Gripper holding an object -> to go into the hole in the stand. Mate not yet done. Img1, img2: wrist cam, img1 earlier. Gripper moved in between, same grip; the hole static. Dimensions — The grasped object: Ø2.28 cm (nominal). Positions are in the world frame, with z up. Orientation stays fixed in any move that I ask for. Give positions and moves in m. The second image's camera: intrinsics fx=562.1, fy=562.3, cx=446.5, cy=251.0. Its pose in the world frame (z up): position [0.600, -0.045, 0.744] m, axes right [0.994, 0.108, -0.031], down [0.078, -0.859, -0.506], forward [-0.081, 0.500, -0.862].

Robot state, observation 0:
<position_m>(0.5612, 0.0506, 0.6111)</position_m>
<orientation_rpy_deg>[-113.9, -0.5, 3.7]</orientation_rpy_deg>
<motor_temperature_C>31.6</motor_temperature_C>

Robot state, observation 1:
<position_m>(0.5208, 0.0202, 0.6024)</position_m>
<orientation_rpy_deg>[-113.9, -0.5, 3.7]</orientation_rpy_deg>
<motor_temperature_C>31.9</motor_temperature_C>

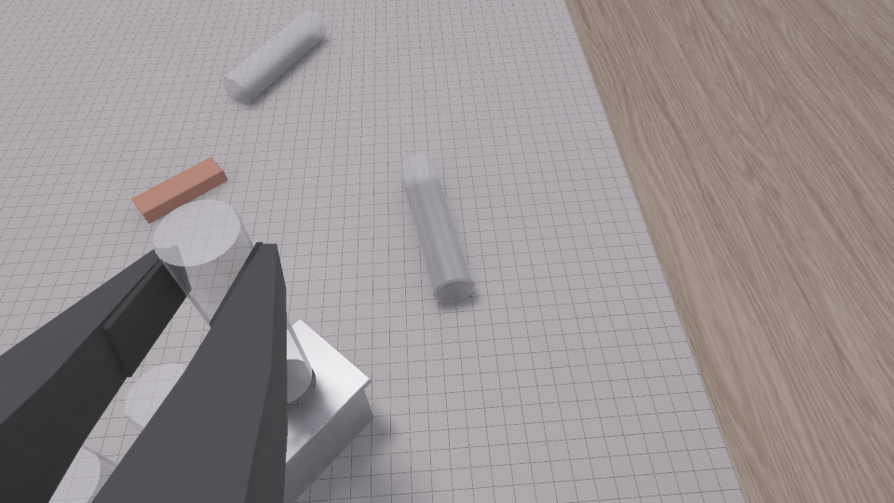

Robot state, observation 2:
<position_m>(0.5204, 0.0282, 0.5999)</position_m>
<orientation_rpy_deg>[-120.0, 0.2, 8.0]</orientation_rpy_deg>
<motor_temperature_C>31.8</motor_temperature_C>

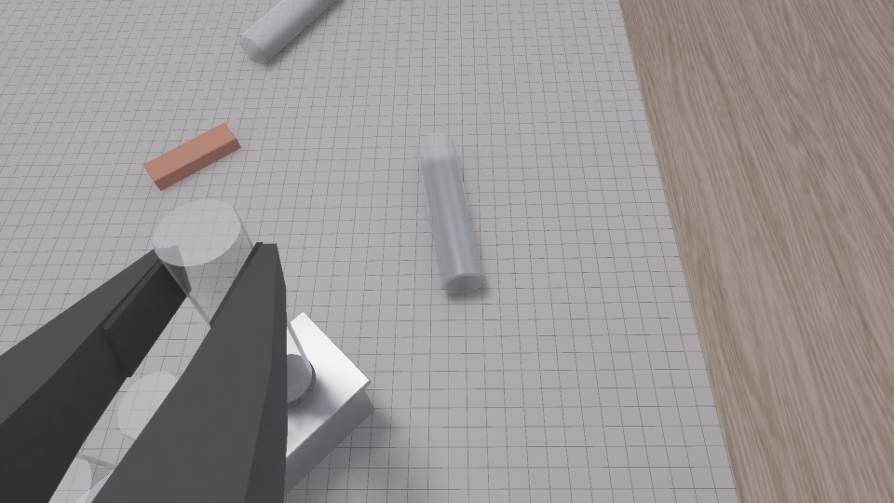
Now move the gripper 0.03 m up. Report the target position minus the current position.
(0.0000, 0.0000, 0.0300)
